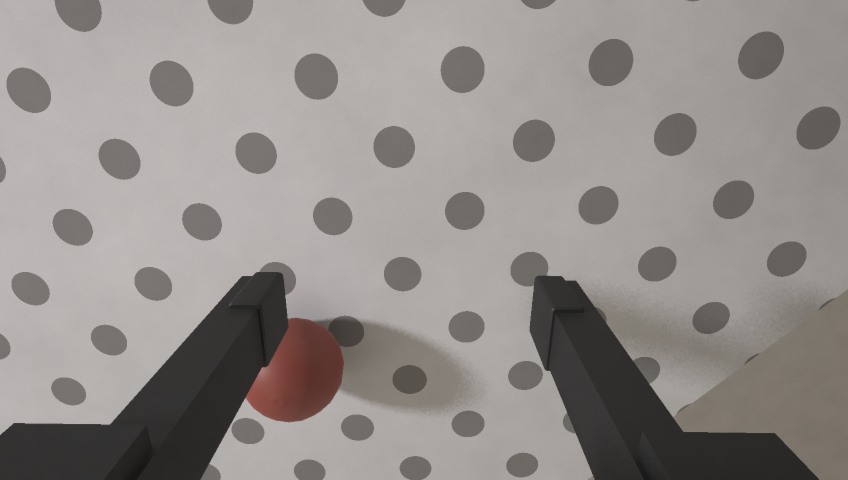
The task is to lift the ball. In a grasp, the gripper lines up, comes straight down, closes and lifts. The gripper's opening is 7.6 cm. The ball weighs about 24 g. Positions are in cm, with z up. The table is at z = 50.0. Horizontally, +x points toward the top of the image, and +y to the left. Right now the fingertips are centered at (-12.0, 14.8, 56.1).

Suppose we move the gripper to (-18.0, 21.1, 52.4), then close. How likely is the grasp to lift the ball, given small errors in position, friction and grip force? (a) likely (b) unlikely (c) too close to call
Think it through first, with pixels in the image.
Open fingertips: (176, 385) and (353, 388)
Their height above the table: 2.4 cm
Way in: clear.
The fingers overlap it by 1.8 cm from their tips.
Width at the pads: 4.1 cm
Once gripped, the pads press on it about 10° from head-on.
Weight: about 24 g
Center of mass: (293, 368), 0.7 cm horizontally from the middle of where it's gripped
The pads can hold that.
Answer: a
